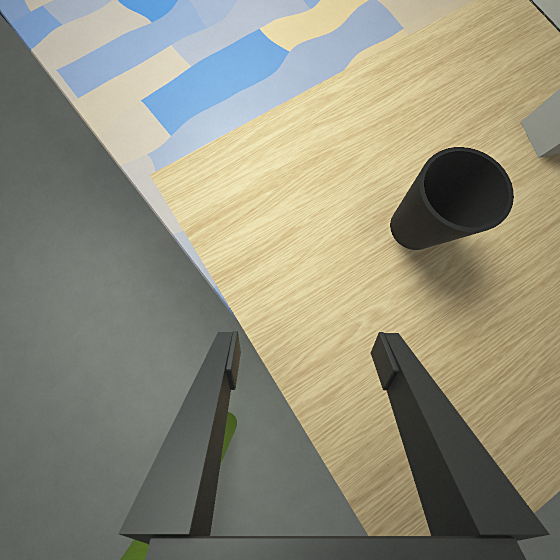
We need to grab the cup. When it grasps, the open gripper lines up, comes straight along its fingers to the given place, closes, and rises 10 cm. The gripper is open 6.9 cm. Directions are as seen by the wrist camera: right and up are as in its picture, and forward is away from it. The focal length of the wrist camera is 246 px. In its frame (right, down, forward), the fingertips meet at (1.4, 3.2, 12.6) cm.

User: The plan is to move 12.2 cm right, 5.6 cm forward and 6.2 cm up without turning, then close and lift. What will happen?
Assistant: A finger catches its edge, and pushes it aside.

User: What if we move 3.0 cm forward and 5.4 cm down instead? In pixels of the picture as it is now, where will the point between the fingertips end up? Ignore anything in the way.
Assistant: (301, 415)

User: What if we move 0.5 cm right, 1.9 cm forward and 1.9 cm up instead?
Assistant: (311, 301)
